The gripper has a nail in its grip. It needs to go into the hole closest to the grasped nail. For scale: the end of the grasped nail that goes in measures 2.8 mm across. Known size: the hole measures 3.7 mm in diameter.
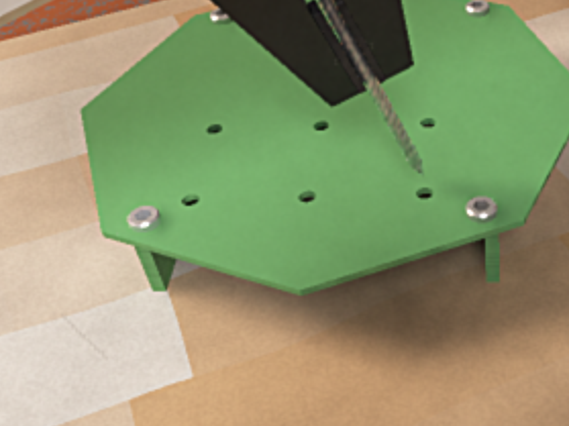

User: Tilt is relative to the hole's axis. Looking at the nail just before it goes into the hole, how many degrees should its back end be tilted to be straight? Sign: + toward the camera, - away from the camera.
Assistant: -4.7°
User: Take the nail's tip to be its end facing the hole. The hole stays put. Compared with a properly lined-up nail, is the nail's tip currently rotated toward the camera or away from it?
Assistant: The tip is rotated 4.7° away from the camera.
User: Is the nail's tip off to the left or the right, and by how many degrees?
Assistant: The right, 17.5°
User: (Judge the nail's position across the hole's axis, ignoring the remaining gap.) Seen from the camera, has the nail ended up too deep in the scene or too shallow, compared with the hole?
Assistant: Too deep
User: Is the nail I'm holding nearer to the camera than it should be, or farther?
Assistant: It's farther than it should be.
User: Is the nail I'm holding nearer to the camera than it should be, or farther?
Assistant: It's farther than it should be.
